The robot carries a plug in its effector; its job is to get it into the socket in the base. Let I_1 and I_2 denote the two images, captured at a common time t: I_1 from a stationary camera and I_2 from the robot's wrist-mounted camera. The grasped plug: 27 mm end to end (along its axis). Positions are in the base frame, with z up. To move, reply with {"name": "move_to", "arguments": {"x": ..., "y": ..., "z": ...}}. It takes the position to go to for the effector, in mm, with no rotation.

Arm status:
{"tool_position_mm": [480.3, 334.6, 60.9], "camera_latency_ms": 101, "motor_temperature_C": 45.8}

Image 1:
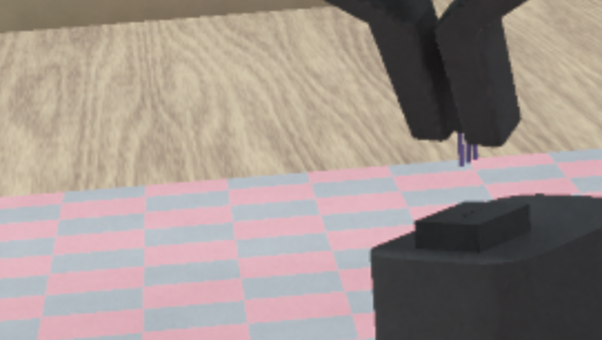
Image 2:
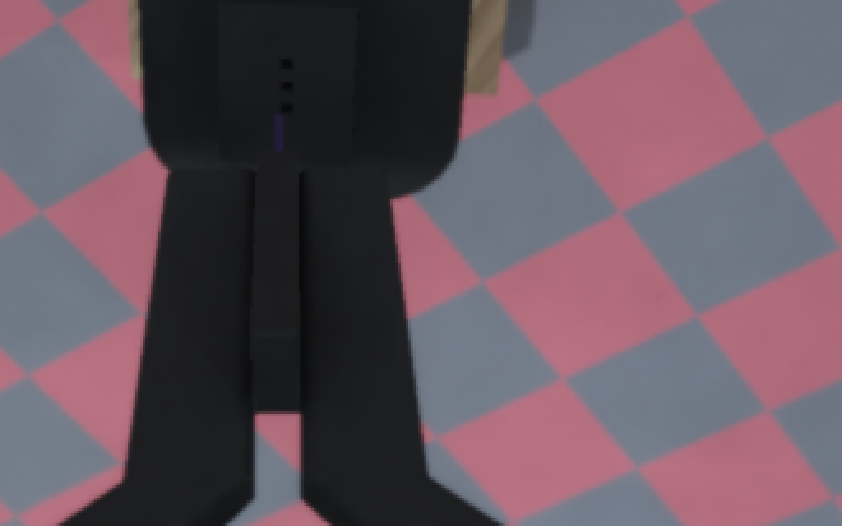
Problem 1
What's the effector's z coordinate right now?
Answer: 60.9 mm
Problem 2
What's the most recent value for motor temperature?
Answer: 45.8 C
